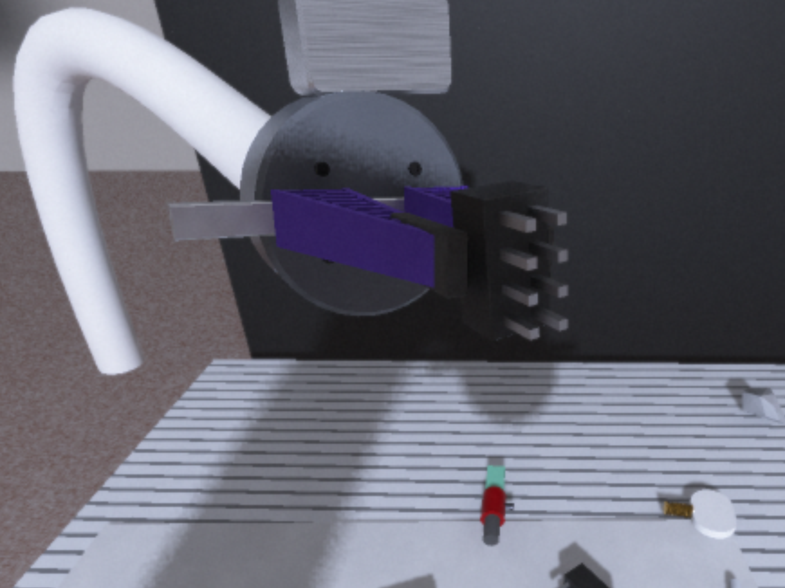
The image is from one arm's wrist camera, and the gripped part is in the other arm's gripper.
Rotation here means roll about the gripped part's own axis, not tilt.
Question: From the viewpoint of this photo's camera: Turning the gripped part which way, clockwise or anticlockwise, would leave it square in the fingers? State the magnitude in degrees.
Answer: clockwise, 7.0°

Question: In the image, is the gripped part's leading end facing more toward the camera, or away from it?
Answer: toward
